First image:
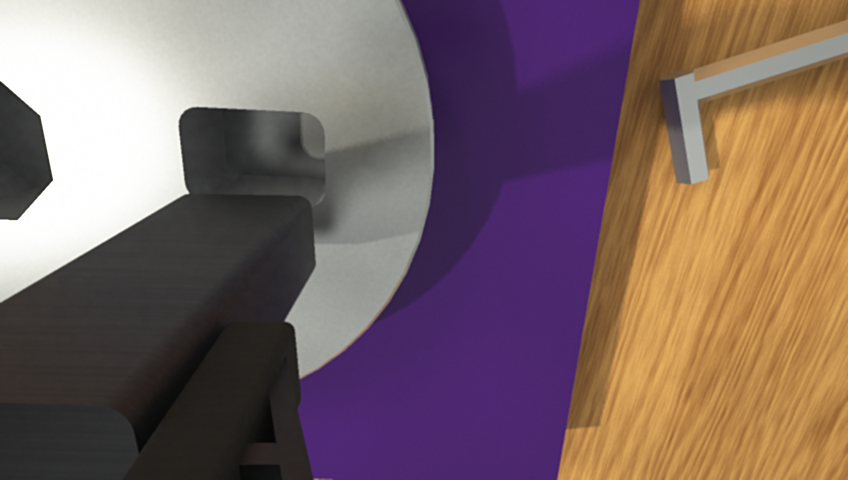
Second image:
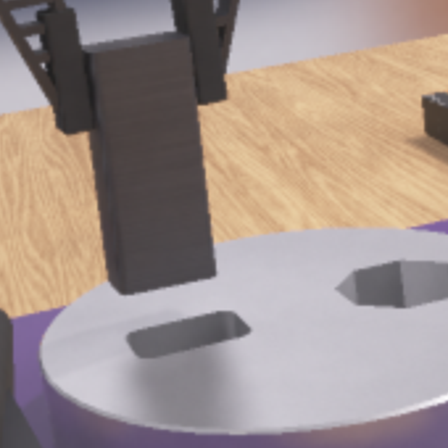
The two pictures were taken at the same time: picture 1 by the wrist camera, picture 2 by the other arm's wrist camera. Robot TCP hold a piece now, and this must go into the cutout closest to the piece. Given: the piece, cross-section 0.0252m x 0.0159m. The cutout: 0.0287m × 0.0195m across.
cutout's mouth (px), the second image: (187, 333)
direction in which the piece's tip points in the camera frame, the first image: [0.03, -0.34, 0.94]
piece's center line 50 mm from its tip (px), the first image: (74, 405)
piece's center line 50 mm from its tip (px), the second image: (137, 81)
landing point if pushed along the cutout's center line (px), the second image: (168, 318)

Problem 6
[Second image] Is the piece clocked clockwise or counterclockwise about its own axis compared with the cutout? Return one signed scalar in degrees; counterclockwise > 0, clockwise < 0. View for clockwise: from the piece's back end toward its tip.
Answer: +2

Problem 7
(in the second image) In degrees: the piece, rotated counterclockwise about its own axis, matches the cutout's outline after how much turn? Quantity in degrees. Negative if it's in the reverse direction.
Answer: -2

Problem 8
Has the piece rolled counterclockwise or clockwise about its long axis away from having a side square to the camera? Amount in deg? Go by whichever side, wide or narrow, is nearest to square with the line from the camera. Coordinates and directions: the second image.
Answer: counterclockwise, 15°
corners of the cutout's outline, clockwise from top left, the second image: (121, 333), (231, 308), (256, 333), (139, 361)
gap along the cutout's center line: 11 mm
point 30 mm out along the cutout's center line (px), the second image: (168, 215)
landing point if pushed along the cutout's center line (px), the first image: (264, 216)
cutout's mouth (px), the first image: (253, 158)
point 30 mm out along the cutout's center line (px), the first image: (190, 201)
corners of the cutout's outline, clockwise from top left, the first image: (175, 105), (324, 113), (326, 208), (186, 201)
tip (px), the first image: (247, 235)
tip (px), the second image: (161, 277)
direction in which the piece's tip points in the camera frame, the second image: [0.13, 0.98, 0.18]

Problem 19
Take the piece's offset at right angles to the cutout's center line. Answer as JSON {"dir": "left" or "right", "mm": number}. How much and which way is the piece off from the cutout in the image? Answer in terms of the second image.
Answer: {"dir": "left", "mm": 4}

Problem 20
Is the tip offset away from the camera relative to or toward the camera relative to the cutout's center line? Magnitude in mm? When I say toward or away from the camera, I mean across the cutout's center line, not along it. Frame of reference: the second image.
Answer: away, 12 mm

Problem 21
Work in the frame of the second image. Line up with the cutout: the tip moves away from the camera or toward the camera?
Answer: toward
